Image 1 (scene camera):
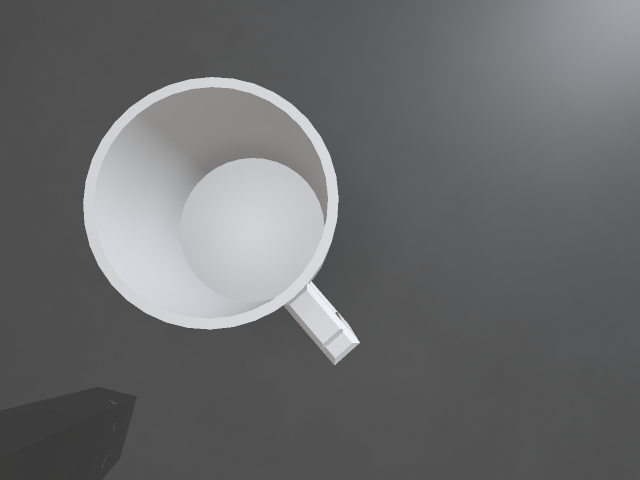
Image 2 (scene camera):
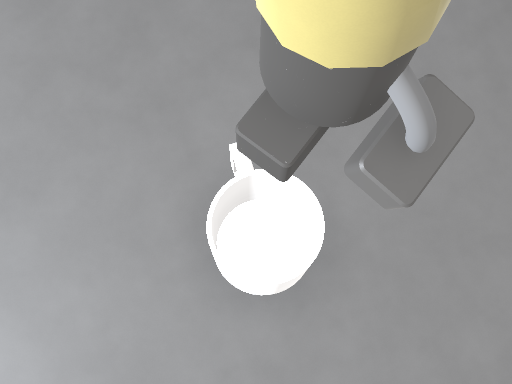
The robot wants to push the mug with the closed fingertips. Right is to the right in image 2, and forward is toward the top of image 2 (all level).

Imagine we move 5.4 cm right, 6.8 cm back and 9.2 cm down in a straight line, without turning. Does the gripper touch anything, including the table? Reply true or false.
false
